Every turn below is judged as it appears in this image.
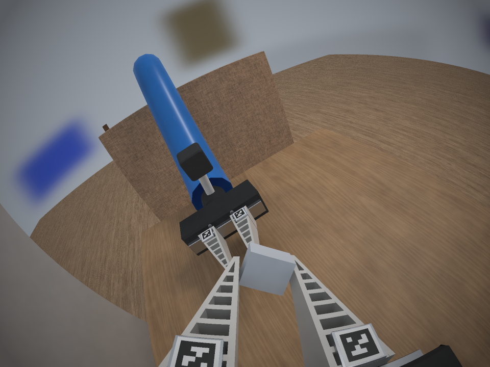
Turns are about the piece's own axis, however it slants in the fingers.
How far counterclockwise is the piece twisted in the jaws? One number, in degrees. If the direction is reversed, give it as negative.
-18
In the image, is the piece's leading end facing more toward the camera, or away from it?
away
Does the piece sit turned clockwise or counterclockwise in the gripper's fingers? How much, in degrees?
clockwise, 18°
